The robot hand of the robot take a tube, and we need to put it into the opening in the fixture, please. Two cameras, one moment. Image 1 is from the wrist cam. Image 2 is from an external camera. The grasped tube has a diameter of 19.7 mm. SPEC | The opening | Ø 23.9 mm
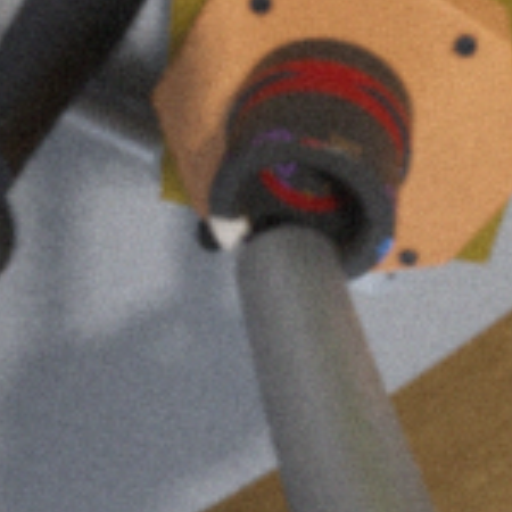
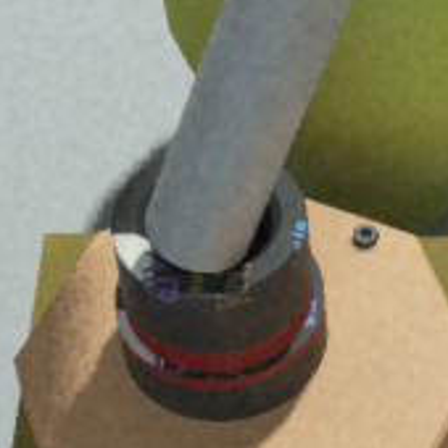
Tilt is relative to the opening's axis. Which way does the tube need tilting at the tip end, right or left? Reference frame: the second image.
Right
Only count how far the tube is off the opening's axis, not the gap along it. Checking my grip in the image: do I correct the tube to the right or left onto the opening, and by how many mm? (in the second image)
Right, 2.4 mm
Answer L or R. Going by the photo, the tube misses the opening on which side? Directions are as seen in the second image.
L
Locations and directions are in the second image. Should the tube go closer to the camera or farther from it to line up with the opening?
Farther
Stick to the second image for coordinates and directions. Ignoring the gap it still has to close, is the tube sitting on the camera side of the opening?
Yes
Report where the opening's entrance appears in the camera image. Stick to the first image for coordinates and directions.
x=300, y=220
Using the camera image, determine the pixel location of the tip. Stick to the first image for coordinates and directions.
x=285, y=267
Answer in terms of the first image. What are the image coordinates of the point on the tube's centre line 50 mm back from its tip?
x=351, y=480
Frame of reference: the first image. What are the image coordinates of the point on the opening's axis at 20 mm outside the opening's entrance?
x=283, y=292
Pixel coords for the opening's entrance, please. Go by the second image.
x=208, y=218
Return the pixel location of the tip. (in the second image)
x=196, y=230
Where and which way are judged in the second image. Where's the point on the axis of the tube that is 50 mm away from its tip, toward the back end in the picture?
x=270, y=42
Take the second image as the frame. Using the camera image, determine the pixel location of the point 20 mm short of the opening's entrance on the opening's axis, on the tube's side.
x=199, y=148
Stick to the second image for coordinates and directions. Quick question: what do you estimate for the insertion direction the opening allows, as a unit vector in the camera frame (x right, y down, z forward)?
[0.09, 0.62, 0.78]
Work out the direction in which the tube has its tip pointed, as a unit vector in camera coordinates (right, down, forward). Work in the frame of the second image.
[-0.25, 0.64, 0.73]
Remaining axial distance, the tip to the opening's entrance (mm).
5.7 mm
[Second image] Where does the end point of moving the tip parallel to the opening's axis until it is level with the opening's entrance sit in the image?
x=199, y=250
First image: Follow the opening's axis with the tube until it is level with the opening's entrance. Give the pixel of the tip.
x=290, y=248
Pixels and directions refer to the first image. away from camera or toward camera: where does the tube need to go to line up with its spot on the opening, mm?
toward camera, 7.7 mm
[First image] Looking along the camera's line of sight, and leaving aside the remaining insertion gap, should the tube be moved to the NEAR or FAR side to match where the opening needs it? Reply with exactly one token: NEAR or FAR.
NEAR
